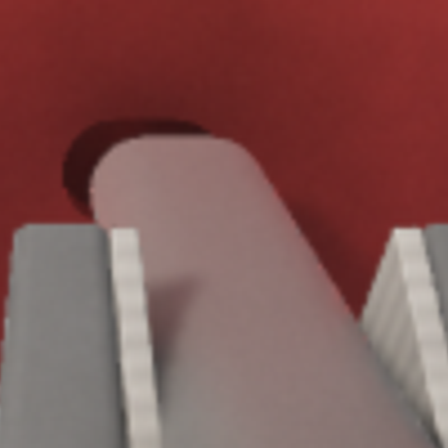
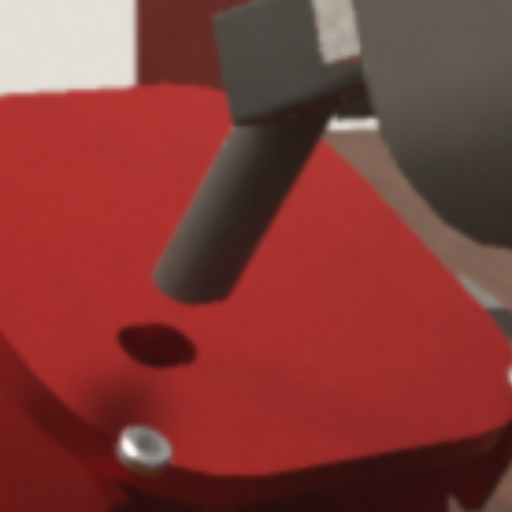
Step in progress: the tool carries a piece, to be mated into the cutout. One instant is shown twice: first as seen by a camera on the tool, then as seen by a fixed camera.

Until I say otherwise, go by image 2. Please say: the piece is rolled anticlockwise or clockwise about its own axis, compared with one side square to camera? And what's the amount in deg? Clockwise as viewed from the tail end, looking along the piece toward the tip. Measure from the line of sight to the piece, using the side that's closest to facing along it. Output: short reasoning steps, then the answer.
Across its tip, its midline runs from (175, 261) to (208, 303)
Square to the camera, that would run from (165, 267) to (218, 297)
So it's rolled about 35° clockwise
=> Clockwise, 35°
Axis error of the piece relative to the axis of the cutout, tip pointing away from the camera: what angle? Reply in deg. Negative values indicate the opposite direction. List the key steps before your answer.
If it were straight, the piece would be seen about 58° from end-on
It's seen about 56° from end-on
Its tail end leans 58 - 56 = 2° nearer to the camera, so its tip points further from the camera
=> 2
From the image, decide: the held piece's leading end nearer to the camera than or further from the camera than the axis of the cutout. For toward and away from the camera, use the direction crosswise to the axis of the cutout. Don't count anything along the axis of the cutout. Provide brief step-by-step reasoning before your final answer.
Image 2: tip at (192, 282), cutout at (157, 345)
Image 1: tip at (177, 191), cutout at (144, 172)
Let g be the gap along the axis, d the offset away from image 2's camera, and s the offset to the right in image 2
s ≈ 0.0 mm
In image 2 it looks 8.1 mm out along the axis: 0.84 g + 0.54 d = 8.1
In image 1 it looks 1.2 mm across the axis (right is positive): 1.0 d + 0.09 s = 1.2
Solving: g = 8.9 mm, d = 1.2 mm
=> Further
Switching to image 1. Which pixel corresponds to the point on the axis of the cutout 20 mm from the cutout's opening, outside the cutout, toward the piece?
(187, 247)
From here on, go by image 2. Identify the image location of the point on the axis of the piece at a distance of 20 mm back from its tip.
(266, 151)
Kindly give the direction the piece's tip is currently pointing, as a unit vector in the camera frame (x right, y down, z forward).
[-0.40, 0.76, 0.52]
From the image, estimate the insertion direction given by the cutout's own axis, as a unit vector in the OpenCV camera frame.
[-0.40, 0.78, 0.48]
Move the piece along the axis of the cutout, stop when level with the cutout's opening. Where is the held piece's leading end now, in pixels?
(160, 340)
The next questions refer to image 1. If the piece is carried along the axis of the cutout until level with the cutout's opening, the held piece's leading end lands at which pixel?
(158, 162)
